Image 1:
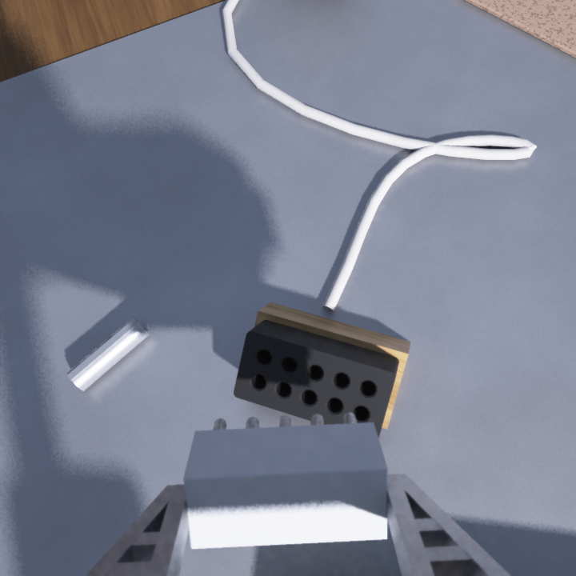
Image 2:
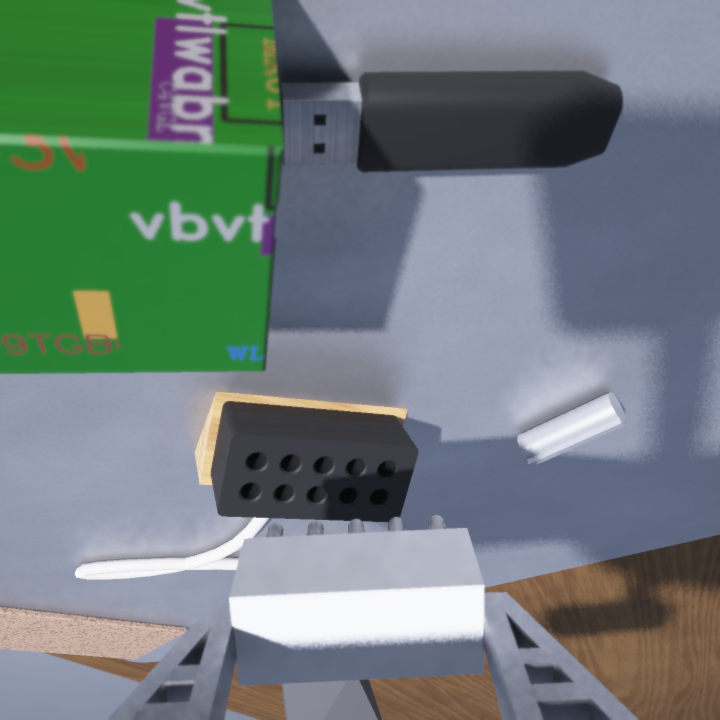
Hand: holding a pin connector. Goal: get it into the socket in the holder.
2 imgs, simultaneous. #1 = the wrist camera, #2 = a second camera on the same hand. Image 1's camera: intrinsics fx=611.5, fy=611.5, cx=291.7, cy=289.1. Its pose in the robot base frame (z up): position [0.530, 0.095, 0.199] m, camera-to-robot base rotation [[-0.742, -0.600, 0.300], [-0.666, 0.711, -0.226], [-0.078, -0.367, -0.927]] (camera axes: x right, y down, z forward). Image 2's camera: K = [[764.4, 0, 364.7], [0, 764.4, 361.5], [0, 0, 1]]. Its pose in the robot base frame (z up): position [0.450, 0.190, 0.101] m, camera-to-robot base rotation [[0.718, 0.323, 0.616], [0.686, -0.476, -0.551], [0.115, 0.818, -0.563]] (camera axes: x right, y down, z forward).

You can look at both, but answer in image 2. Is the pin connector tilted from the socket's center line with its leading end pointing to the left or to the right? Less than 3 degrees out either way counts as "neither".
right
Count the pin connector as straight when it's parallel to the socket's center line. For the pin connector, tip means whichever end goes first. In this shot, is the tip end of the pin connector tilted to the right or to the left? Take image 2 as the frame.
It's tilted to the right.
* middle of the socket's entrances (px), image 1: (311, 385)
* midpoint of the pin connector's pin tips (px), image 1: (285, 435)
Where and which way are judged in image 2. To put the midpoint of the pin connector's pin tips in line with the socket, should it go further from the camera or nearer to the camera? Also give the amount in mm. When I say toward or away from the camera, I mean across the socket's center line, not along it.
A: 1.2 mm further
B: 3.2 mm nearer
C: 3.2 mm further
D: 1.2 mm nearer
C
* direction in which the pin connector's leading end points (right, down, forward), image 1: [-0.02, -0.29, 0.96]
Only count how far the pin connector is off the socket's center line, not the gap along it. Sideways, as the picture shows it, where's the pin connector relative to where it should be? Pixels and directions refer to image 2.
Too far right
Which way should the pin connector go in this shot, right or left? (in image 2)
It should go left.
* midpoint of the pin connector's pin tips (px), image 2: (356, 543)
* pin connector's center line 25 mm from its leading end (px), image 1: (287, 496)
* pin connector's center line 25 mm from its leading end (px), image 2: (358, 620)
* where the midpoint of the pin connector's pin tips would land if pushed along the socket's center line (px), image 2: (323, 467)
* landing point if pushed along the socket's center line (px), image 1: (309, 397)
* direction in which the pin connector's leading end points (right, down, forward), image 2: [-0.02, -0.29, 0.96]
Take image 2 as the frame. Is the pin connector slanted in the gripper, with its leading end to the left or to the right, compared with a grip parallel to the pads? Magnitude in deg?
0 degrees
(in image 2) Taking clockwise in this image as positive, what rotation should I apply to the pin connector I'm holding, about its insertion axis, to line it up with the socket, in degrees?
+15°
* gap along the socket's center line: 29.5 mm
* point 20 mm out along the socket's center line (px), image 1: (296, 408)
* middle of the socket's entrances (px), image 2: (320, 481)
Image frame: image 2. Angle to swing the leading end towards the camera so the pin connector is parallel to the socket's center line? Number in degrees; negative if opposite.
12
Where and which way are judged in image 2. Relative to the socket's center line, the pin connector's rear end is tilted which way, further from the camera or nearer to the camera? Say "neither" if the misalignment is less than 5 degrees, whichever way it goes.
nearer
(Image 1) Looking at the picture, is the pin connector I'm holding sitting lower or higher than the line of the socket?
lower
